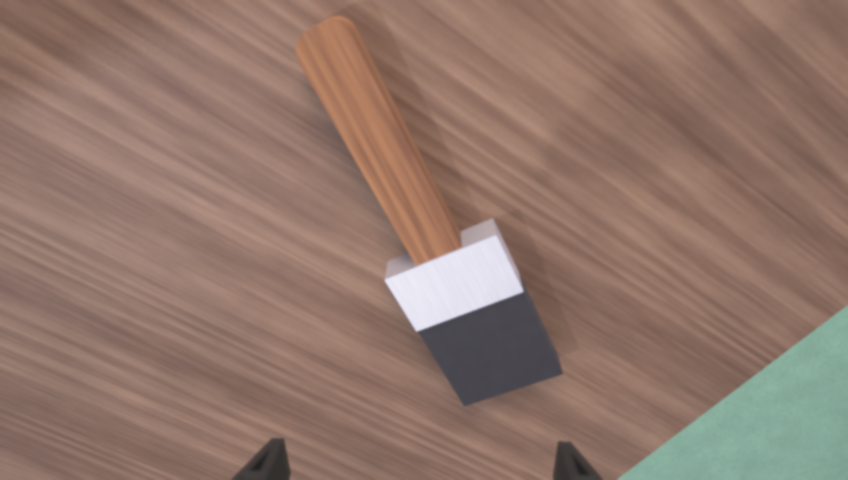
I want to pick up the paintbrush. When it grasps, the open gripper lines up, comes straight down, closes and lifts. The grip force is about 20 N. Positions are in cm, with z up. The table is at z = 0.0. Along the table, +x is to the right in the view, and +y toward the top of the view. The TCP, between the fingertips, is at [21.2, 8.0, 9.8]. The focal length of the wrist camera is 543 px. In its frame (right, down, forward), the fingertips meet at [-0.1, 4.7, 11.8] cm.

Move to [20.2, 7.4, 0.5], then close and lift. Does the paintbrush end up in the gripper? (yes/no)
no

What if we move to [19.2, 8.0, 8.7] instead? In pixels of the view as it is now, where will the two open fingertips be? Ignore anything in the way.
[212, 416] and [459, 419]

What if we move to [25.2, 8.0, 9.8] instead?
[471, 459] and [743, 463]

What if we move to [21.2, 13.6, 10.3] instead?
[236, 244] and [603, 244]

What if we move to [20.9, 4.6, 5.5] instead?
[321, 416] and [505, 418]
